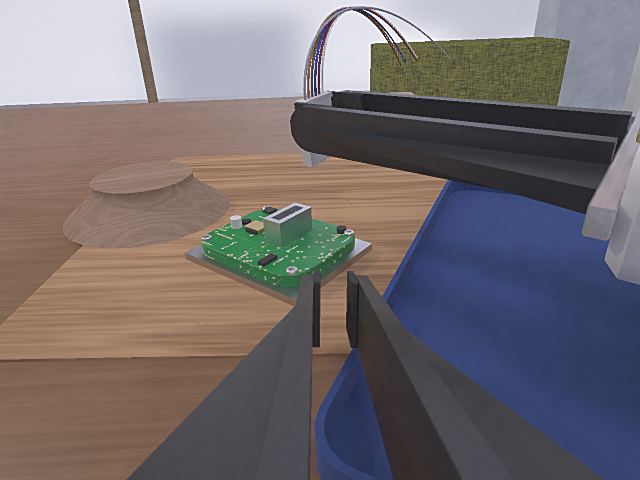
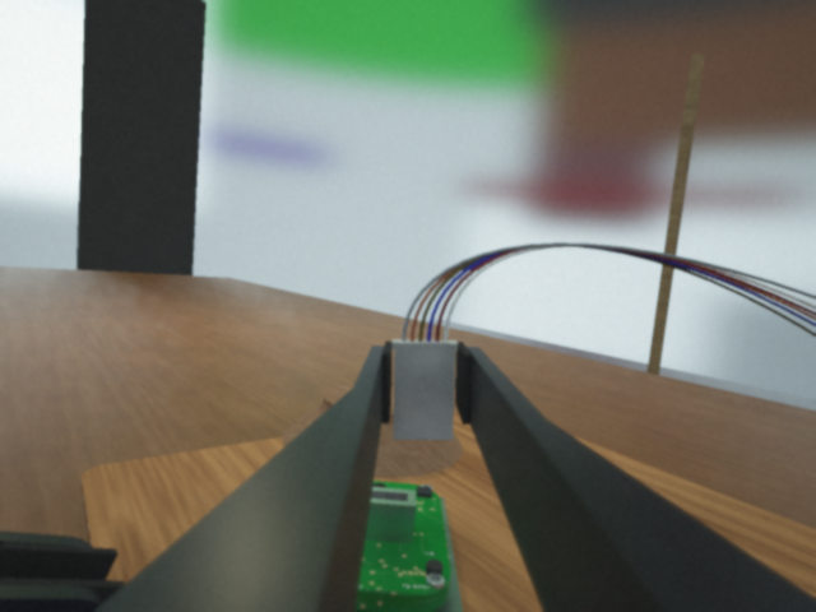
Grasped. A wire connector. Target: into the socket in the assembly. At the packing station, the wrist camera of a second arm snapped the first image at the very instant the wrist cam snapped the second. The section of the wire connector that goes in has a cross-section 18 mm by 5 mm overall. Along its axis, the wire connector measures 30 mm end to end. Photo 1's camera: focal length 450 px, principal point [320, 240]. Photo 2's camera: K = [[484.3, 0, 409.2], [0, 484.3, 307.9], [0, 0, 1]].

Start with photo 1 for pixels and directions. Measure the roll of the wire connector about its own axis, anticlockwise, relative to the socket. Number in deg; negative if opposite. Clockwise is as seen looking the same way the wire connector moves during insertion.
0

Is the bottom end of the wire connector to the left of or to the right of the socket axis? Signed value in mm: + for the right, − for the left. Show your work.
Lower end at [319, 160], socket at [287, 212]
Gap along the axis ≈ 25.6 mm
Pushed straight in, it lands at [321, 210]
Its miss has a component of 33.6 px to the right
Scale that way ≈ 2.01 px/mm
Offset = 33.6 / 2.01 = 16.7 mm
So: 16.7

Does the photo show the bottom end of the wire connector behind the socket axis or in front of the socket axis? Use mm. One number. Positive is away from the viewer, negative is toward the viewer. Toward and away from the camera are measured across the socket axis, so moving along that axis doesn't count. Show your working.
Photo 1: lower end at [319, 160], socket at [287, 212]
Photo 2: lower end at [422, 437], socket at [380, 495]
Let g be the gap along the axis, d the offset away from photo 1's camera, and s the offset to the right in photo 1
s ≈ 16.7 mm
In photo 1 it looks 23.6 mm out along the axis: 0.92 g + 0.4 d - 0.02 s = 23.6
In photo 2 it looks 11.4 mm across the axis (right is positive): 0.77 d + 0.64 s = 11.4
Solving: g = 25.6 mm, d = 0.9 mm
So: 0.9

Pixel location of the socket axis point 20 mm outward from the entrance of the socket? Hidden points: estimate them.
[284, 174]

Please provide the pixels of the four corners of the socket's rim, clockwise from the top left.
[270, 217], [295, 205], [303, 207], [279, 220]

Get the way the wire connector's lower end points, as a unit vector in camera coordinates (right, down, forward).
[0.08, 0.86, 0.51]

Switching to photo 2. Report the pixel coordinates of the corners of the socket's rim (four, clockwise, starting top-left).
[353, 488], [407, 493], [408, 501], [351, 496]

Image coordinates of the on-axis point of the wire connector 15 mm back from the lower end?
[423, 389]

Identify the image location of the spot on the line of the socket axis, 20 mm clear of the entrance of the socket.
[385, 437]

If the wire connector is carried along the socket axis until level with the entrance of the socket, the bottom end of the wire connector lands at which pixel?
[415, 516]
